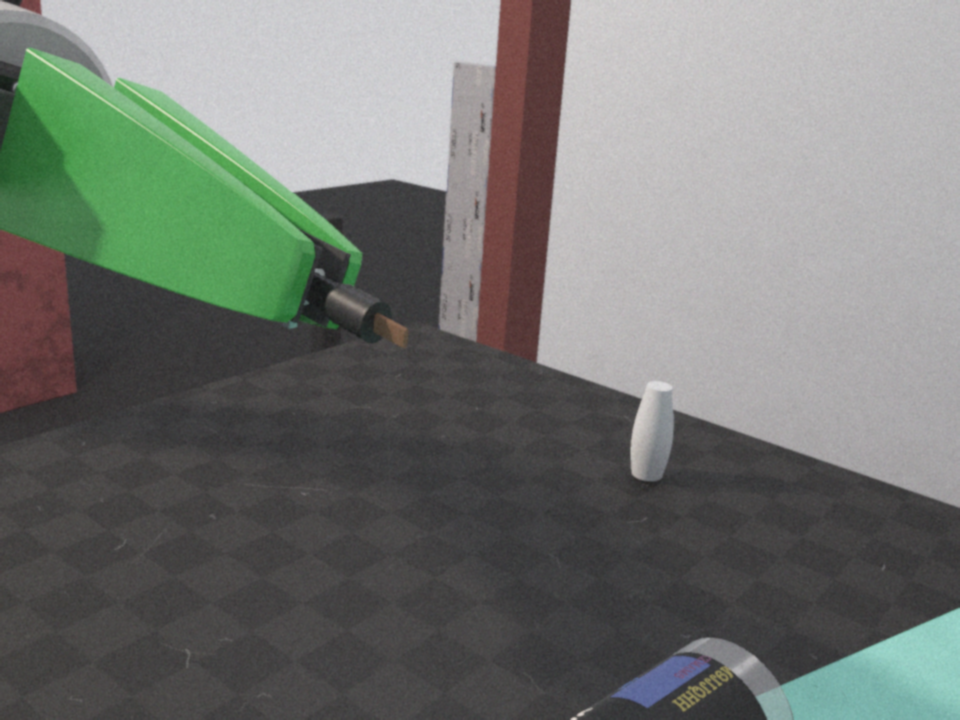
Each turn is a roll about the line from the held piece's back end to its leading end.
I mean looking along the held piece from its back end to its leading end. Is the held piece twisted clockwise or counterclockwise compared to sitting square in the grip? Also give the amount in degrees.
clockwise, 18°
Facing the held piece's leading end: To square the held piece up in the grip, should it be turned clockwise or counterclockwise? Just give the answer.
clockwise
